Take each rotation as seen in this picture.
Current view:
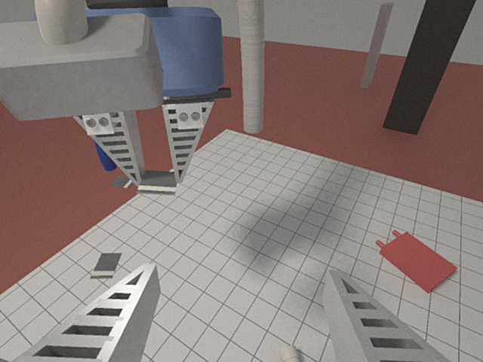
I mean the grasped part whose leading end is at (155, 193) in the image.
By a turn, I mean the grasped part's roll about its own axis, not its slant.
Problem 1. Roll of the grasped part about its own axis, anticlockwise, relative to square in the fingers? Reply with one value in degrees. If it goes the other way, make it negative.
-9

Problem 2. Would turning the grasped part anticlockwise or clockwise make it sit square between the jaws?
anticlockwise
